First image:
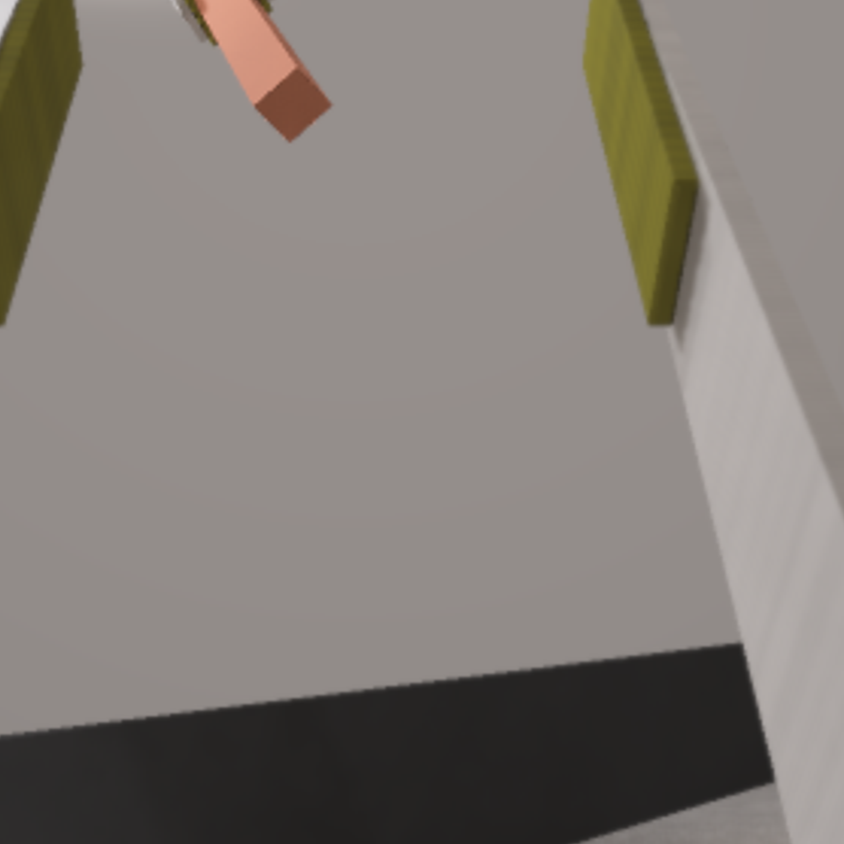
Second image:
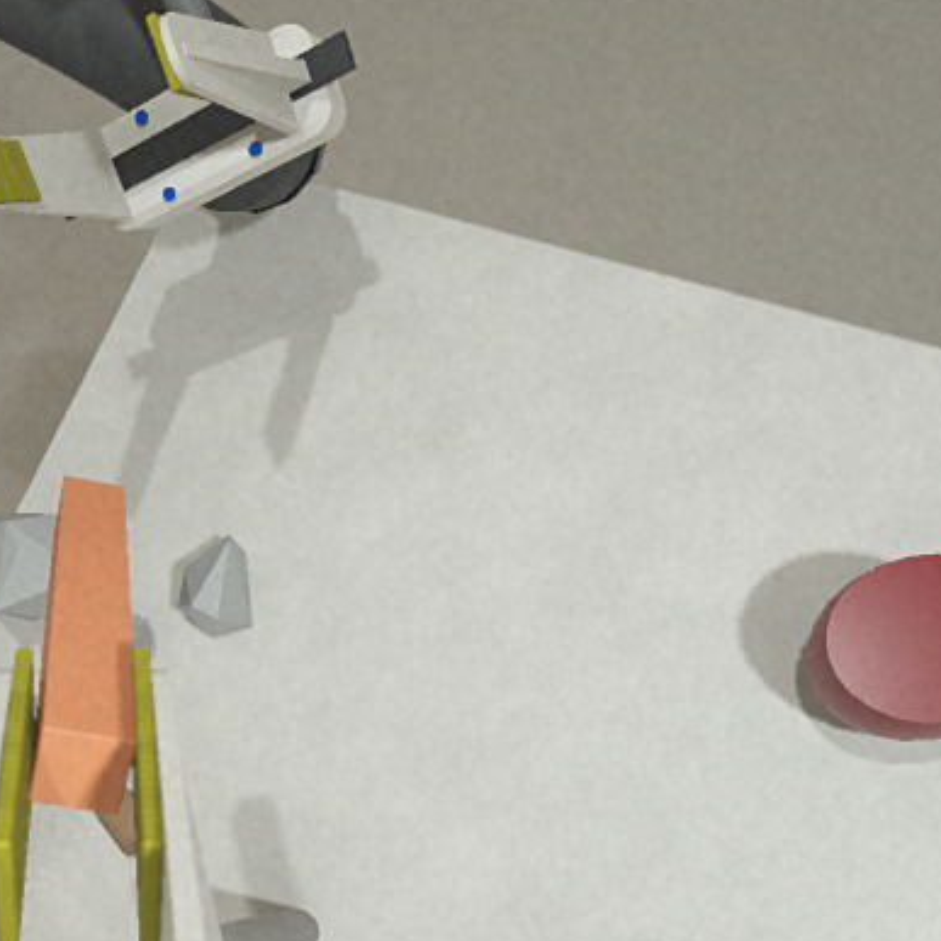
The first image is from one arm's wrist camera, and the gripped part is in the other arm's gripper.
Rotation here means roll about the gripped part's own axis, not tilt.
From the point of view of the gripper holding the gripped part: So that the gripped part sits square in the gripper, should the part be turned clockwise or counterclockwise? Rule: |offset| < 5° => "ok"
counterclockwise
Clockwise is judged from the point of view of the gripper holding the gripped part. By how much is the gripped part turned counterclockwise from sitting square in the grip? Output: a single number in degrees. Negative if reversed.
-11
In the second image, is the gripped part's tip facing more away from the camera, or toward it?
away
